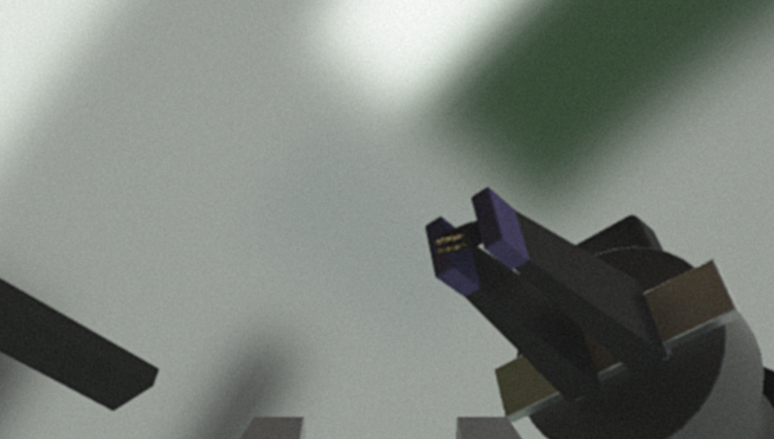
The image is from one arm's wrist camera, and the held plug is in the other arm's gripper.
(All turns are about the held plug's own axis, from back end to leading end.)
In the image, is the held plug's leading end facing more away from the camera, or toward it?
Toward
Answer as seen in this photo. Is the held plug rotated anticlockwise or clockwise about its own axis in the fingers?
Clockwise
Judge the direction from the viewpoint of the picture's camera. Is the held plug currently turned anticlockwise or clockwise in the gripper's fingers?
Clockwise
